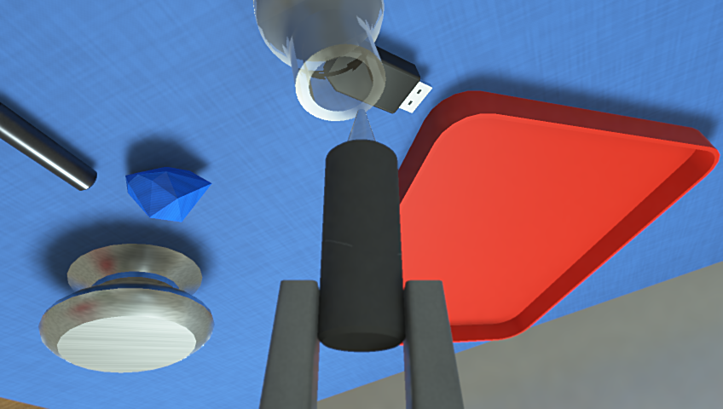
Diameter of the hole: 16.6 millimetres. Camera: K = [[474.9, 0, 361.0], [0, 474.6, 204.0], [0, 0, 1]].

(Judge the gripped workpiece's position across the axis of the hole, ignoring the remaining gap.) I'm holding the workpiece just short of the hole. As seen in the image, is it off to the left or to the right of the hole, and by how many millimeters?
To the right, 3.1 mm

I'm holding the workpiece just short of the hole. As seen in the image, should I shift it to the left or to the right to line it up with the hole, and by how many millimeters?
To the left, 3.1 mm

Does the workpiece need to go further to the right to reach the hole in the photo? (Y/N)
N

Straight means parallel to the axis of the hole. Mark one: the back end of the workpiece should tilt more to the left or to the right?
right

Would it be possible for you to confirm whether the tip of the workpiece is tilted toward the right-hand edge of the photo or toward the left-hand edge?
It is tilted toward the right-hand edge.

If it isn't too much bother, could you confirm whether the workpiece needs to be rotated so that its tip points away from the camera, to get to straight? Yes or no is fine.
Yes

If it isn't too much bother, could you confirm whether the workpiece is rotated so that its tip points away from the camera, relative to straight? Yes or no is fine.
No

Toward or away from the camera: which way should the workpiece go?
Toward the camera

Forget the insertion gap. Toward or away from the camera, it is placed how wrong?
Too far away from the camera
